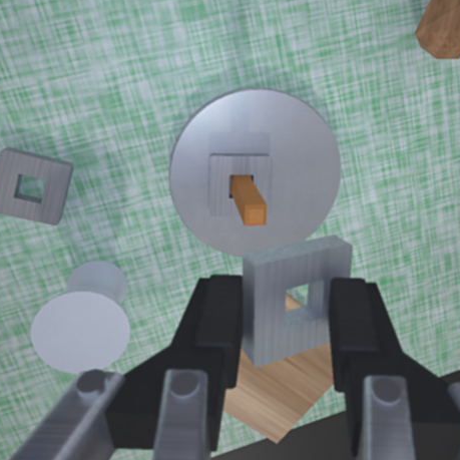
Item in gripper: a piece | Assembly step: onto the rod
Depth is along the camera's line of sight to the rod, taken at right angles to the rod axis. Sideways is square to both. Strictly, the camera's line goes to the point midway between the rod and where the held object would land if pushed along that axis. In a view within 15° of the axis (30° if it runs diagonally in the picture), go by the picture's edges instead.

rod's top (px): x=256, y=216
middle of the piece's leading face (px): x=290, y=291
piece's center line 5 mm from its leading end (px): x=301, y=302
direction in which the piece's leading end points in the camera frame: [-0.49, -0.27, 0.83]
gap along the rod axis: 44.6 mm
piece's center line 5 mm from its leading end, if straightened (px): x=295, y=302
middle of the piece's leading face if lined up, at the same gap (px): x=288, y=280
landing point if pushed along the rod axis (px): x=257, y=224
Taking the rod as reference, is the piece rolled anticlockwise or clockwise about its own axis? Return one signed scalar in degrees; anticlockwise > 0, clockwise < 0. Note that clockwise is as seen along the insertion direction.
2
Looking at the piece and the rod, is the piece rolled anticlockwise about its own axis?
yes
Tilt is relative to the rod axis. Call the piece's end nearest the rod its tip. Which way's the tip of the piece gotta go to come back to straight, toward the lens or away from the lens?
Away
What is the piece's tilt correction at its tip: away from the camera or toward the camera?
The tip needs 9° away from the camera.
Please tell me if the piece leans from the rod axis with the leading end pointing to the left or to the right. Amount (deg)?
left, 15°
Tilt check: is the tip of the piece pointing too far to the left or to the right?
left
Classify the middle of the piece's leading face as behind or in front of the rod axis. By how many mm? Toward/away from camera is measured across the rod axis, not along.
behind, 2.6 mm
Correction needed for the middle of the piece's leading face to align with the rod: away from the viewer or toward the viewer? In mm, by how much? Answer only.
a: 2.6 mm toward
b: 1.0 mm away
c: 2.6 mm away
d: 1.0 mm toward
a
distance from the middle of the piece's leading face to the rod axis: 2.7 mm
